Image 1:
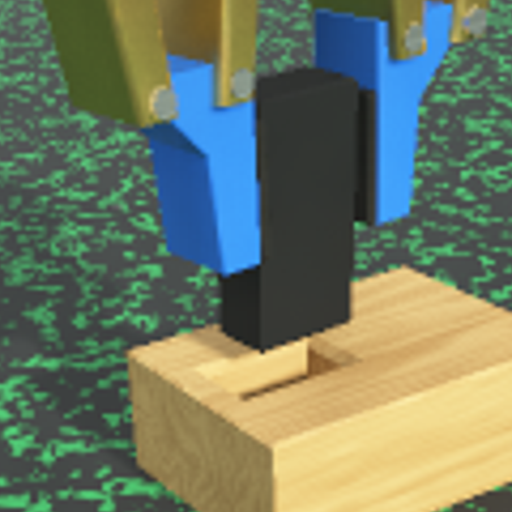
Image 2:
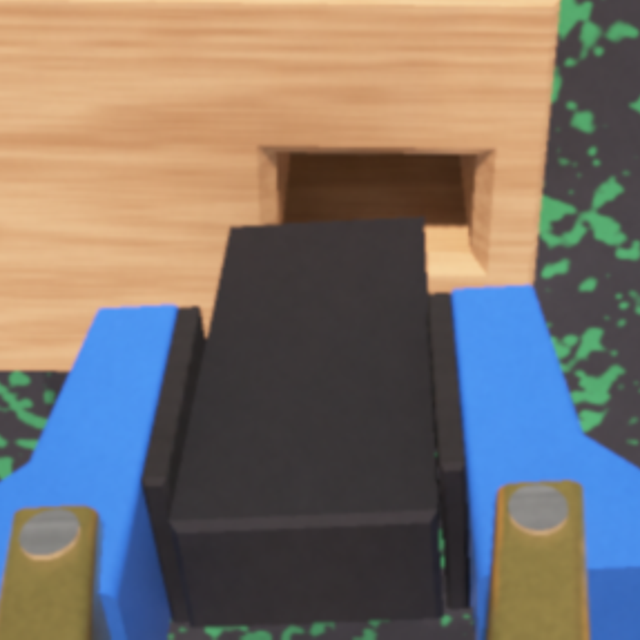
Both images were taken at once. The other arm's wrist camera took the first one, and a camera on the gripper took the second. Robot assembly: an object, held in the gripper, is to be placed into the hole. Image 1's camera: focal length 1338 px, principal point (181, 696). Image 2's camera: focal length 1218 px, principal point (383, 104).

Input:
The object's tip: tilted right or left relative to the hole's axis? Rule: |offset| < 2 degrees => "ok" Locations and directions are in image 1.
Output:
ok

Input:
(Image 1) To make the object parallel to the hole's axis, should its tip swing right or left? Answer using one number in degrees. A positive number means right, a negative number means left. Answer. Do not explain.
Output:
+1

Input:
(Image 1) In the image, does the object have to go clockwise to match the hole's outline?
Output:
Yes.

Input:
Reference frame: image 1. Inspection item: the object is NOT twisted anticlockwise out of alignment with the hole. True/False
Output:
False

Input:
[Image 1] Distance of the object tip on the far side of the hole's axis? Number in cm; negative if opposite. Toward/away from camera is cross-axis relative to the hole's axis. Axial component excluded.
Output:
+0.65

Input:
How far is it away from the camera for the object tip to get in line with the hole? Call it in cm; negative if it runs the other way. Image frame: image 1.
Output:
-0.65
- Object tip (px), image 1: (286, 329)
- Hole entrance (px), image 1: (277, 364)
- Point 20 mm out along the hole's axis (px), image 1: (274, 263)
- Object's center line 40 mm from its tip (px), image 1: (285, 115)
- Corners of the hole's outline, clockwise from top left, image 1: (206, 369), (306, 337), (349, 359), (246, 393)
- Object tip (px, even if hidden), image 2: (331, 264)
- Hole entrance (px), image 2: (375, 212)
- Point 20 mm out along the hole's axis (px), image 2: (375, 320)
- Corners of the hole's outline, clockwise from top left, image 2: (274, 160), (478, 163), (471, 262), (277, 260)
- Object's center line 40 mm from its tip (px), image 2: (312, 527)
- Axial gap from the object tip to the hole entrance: 0.44 cm
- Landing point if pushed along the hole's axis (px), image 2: (333, 242)
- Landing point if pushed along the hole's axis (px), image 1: (286, 350)
